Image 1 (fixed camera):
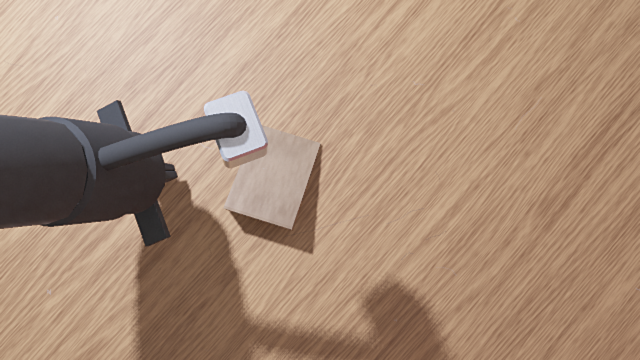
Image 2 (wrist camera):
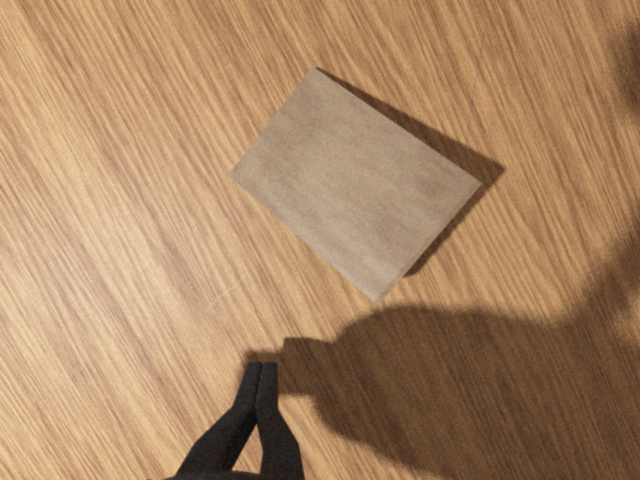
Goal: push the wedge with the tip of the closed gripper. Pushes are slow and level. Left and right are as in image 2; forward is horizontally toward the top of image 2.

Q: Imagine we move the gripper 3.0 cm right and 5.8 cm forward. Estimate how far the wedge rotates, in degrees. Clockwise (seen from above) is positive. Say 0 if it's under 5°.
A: 0

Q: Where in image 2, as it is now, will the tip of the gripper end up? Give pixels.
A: (341, 224)

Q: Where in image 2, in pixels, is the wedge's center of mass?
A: (361, 196)
